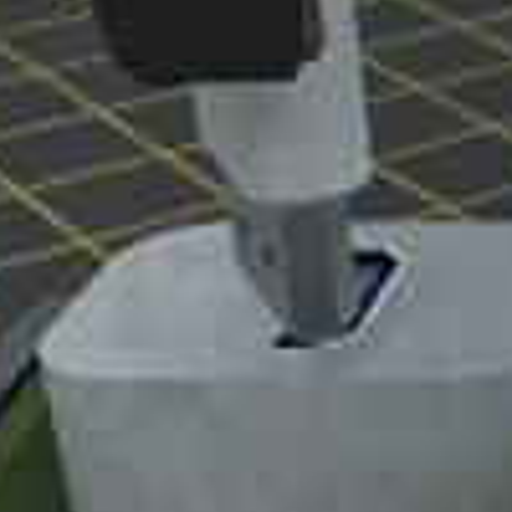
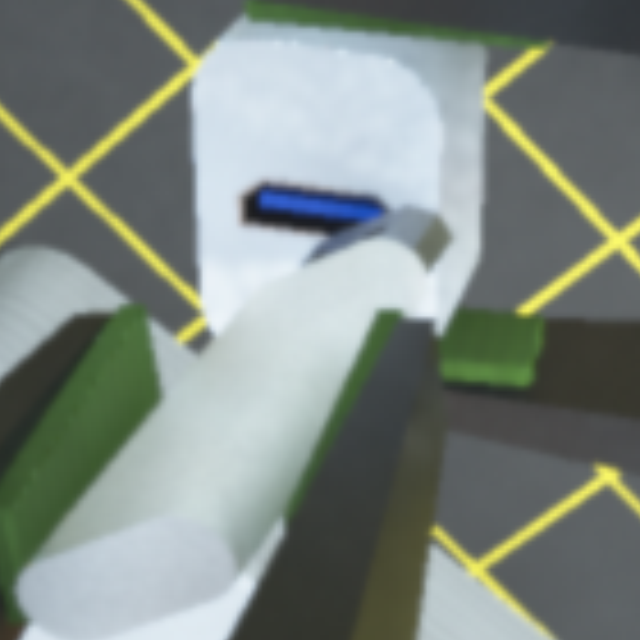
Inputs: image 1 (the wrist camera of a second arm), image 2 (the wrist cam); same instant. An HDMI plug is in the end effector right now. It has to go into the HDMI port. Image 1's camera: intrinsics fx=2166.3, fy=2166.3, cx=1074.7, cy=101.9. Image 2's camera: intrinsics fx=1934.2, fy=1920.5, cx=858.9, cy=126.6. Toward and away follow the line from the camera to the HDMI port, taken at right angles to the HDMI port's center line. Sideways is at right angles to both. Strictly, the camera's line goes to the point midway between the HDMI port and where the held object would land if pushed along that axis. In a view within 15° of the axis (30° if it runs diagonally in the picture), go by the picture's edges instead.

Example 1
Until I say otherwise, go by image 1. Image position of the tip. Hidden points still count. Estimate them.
(301, 296)
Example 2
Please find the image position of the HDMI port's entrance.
(344, 295)
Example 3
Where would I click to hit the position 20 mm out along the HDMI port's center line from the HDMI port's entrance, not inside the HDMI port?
(302, 11)
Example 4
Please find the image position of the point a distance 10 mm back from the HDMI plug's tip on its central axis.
(282, 147)
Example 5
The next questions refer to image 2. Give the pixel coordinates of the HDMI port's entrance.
(318, 211)
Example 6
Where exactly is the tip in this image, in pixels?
(377, 242)
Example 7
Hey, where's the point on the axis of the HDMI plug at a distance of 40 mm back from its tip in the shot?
(173, 516)
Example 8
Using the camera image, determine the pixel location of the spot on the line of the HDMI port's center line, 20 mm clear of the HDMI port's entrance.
(238, 329)
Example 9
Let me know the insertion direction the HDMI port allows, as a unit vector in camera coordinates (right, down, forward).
[0.08, -0.44, 0.89]
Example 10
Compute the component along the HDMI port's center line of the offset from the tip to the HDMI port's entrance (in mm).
3 mm
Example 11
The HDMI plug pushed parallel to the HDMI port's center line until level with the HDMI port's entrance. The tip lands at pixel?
(388, 224)
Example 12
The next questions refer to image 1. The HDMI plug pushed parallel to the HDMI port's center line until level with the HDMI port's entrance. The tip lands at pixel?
(308, 342)
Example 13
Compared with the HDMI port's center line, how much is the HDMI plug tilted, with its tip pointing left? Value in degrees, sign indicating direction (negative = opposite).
1
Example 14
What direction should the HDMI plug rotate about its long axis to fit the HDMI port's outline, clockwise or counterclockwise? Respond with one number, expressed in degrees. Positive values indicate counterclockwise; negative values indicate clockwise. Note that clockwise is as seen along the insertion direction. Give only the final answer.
-34
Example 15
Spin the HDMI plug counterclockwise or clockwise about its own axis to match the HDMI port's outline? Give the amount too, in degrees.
clockwise, 34 deg
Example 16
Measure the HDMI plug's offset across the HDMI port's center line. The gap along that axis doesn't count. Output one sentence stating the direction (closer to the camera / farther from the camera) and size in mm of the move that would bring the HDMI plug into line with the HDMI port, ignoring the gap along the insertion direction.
Move it 6 mm farther from the camera.
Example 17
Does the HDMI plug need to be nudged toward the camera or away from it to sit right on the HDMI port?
Away from it
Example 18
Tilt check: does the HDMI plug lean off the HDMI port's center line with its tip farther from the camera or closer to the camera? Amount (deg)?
closer, 3 deg
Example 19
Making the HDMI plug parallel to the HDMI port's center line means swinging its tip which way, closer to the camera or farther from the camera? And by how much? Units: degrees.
farther, 3 deg
